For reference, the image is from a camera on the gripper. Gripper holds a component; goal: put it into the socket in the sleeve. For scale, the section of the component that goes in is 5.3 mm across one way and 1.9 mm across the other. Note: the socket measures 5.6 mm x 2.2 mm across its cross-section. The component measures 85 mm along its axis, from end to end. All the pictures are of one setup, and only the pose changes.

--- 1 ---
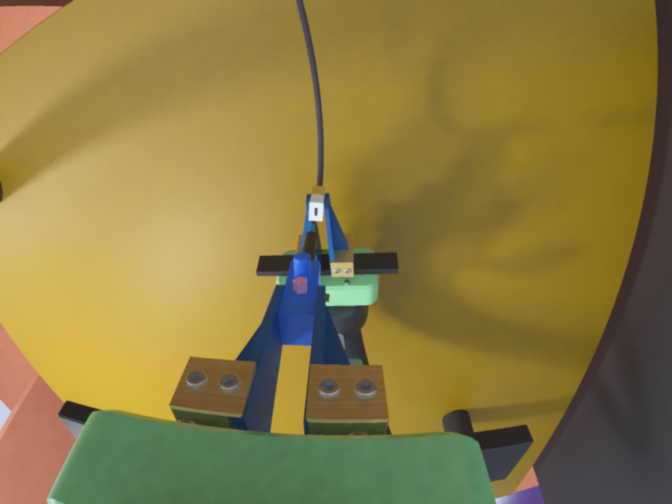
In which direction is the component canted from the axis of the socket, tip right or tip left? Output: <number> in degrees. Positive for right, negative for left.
0
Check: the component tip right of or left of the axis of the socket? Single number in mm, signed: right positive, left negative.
-0.1
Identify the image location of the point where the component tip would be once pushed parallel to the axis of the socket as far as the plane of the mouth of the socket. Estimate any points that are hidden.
(315, 211)
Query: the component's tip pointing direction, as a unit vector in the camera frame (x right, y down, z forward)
[0.00, -0.46, 0.89]

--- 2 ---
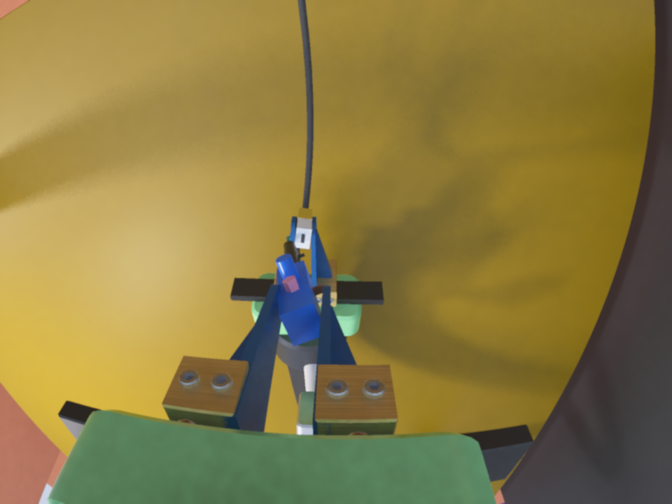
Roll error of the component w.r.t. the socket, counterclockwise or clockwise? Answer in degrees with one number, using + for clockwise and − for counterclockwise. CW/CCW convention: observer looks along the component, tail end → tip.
-26
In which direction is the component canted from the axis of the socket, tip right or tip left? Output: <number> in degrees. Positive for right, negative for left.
-6
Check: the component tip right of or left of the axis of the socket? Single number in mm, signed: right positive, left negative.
-7.4
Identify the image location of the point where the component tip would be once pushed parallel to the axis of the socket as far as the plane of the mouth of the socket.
(289, 239)
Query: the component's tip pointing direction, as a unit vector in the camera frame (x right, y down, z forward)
[-0.17, -0.36, 0.92]

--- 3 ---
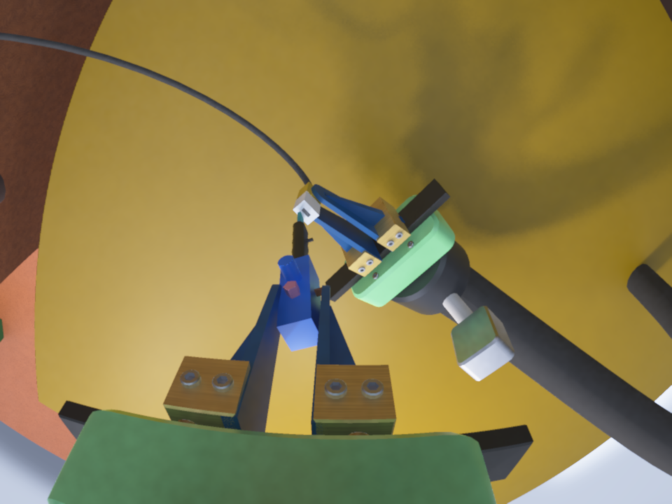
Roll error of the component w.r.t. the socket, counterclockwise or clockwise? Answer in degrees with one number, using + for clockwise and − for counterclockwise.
25
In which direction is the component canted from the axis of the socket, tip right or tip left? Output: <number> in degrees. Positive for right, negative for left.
-7
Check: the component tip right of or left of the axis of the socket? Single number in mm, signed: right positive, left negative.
-2.4
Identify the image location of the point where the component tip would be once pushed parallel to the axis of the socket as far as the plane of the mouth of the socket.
(300, 215)
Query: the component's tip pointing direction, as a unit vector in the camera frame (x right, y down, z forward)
[-0.08, -0.56, 0.82]

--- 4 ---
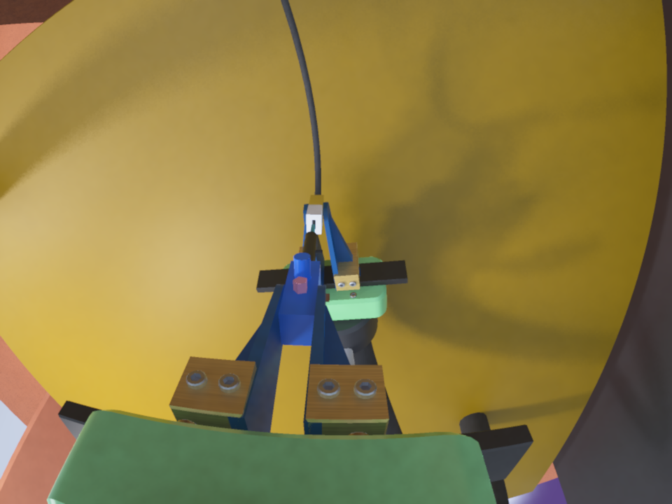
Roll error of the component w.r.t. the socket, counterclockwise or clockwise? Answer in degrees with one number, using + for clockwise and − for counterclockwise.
0
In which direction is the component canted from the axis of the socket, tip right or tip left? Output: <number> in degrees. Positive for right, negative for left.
0
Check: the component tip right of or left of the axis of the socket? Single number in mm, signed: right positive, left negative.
0.0
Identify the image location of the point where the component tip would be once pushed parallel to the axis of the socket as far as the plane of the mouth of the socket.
(313, 224)
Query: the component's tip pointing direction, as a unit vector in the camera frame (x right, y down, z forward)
[0.00, -0.46, 0.89]

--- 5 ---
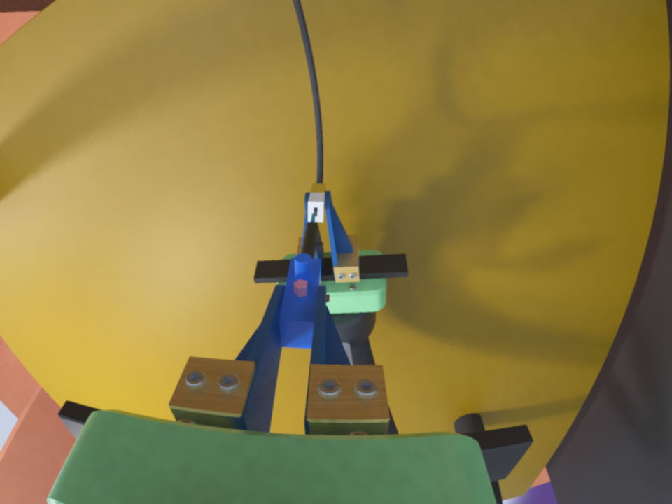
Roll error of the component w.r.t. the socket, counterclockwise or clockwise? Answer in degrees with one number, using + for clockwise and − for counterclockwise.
0
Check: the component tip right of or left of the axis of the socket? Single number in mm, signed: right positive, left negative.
-0.6
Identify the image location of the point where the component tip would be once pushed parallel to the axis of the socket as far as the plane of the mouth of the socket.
(314, 213)
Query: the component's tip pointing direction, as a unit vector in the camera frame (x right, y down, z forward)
[0.01, -0.55, 0.83]

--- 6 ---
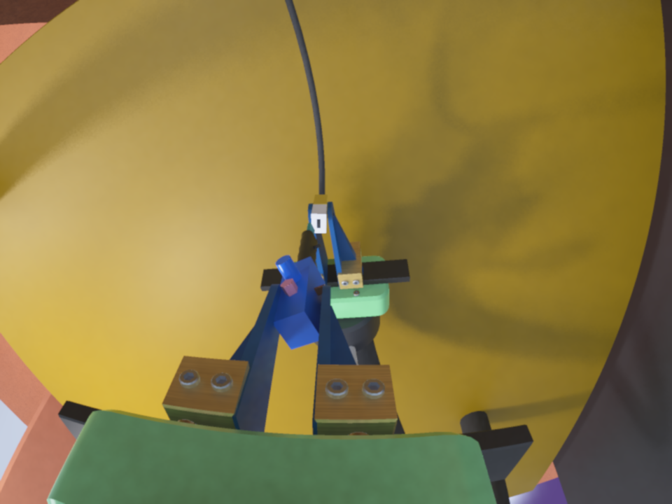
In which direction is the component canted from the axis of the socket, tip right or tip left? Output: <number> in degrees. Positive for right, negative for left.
-1
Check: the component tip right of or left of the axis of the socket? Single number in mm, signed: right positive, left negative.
-3.8
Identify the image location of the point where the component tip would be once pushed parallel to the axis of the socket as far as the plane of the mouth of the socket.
(312, 220)
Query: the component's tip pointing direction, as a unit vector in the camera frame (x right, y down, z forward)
[-0.01, -0.48, 0.88]

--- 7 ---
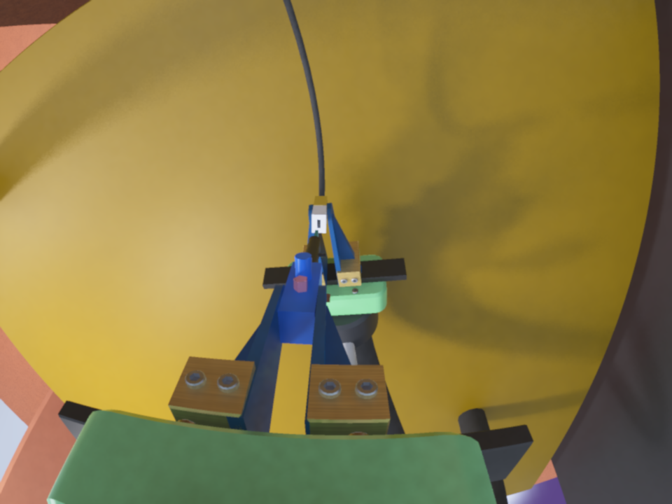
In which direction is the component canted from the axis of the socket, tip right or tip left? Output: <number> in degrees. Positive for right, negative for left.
2
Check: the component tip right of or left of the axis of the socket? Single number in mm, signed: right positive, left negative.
-0.3
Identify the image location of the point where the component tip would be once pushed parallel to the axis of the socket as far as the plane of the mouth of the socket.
(318, 221)
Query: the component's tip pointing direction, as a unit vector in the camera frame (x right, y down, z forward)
[0.03, -0.41, 0.91]

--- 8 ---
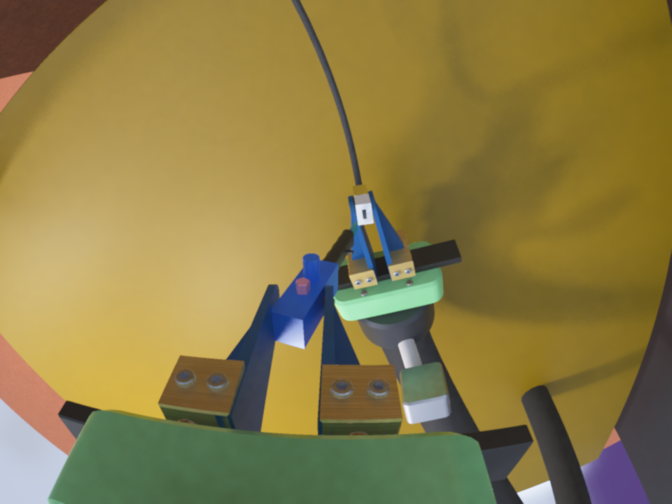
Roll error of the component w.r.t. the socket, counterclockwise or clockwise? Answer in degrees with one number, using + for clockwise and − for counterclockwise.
11
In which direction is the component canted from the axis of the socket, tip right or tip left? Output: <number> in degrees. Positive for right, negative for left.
19
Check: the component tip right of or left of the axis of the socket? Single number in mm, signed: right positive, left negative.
-5.4
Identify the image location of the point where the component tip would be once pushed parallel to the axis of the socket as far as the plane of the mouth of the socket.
(355, 223)
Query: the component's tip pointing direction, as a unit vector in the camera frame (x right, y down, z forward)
[0.32, -0.48, 0.82]
